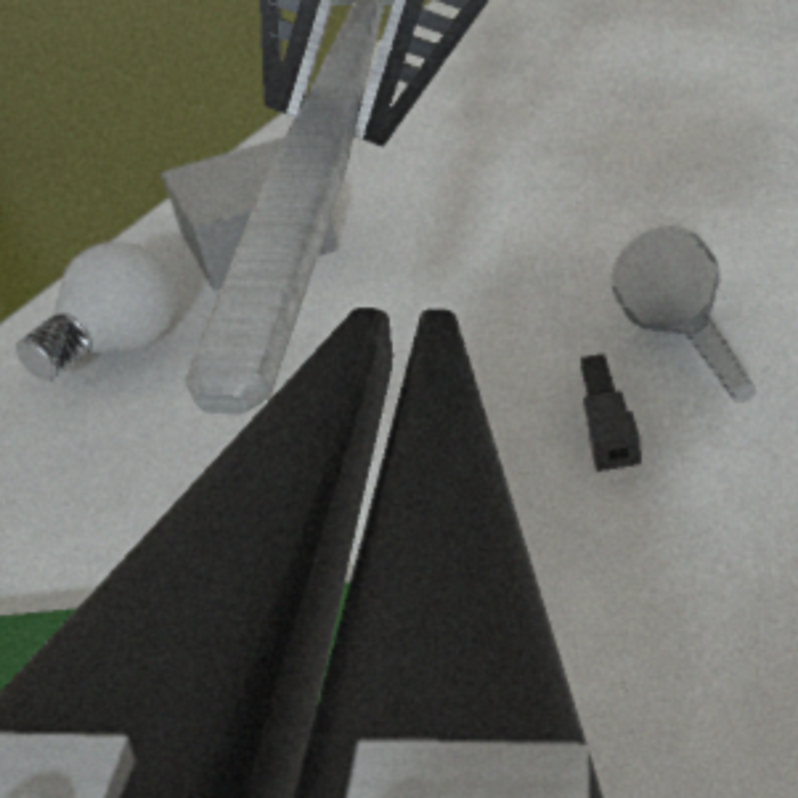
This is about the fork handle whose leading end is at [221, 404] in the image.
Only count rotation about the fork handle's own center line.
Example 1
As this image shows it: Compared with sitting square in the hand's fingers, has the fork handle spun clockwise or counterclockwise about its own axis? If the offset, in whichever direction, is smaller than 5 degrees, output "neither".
counterclockwise
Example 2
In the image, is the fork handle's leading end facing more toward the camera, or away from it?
toward
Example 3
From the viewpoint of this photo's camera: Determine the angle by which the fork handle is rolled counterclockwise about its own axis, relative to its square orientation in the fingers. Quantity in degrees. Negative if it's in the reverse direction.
+24
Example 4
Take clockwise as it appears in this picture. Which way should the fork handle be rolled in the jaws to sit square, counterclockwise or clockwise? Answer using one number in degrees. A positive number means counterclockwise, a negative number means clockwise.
-24
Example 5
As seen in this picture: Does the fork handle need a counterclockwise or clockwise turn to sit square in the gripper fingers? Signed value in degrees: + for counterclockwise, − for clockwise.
-24
